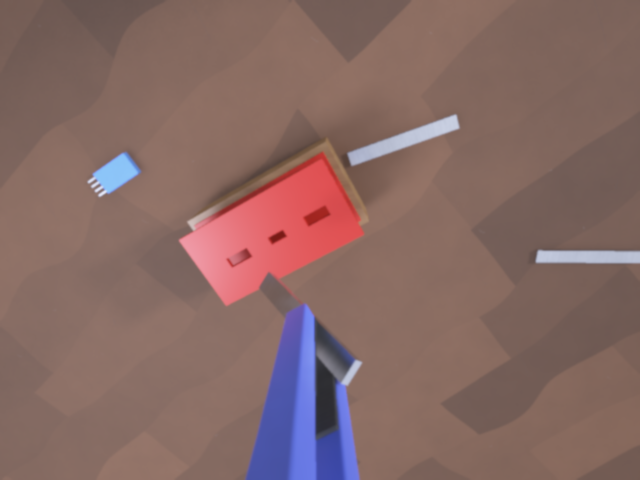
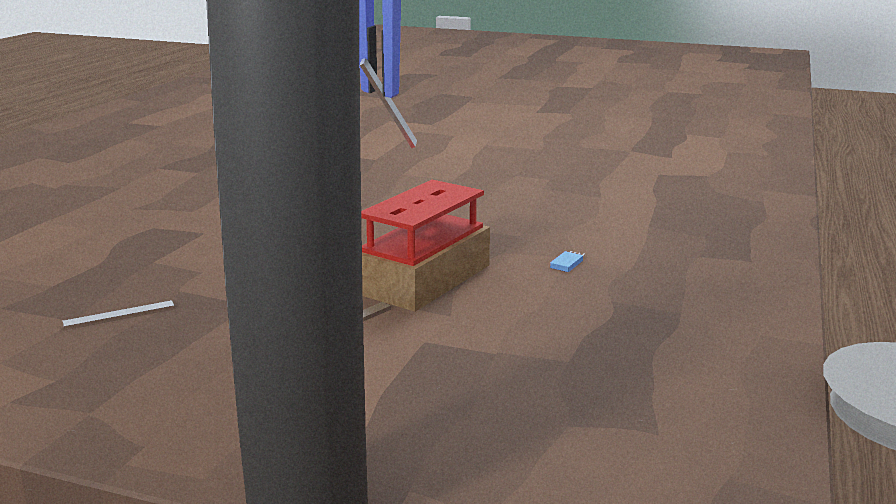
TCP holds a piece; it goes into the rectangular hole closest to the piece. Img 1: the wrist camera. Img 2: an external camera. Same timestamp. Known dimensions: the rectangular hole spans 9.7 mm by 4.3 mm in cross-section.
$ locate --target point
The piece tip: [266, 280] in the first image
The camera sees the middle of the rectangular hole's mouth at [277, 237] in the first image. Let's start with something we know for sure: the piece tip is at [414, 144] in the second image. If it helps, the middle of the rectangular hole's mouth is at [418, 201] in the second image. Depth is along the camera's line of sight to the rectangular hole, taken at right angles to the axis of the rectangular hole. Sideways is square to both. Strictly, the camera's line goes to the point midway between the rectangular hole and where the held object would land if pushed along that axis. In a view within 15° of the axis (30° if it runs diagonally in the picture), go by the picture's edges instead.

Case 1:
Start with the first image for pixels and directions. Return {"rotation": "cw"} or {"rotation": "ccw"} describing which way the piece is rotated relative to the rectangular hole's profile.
{"rotation": "ccw"}
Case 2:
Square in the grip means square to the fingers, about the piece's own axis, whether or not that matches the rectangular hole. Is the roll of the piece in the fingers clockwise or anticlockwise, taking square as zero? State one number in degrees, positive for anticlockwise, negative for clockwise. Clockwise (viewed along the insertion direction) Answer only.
29
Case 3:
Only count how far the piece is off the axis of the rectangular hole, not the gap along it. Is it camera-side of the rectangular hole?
No.
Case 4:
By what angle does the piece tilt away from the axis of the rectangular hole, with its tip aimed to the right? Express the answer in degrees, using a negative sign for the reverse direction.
-29
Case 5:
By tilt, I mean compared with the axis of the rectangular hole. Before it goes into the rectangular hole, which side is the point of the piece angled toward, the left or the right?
It's angled toward the left.
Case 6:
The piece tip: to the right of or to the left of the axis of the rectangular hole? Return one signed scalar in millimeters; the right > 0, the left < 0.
2.4
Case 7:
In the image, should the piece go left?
Yes
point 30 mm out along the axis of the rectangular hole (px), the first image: [268, 259]
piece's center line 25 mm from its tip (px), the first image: [290, 306]
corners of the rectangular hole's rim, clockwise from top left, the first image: [267, 238], [282, 229], [286, 236], [271, 244]
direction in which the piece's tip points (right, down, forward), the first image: [-0.49, -0.33, 0.81]
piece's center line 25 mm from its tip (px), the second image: [396, 115]
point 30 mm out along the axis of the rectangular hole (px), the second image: [418, 160]
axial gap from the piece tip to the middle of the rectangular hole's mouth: 39.7 mm
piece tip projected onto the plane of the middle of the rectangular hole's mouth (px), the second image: [414, 199]
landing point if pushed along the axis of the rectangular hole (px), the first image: [277, 248]
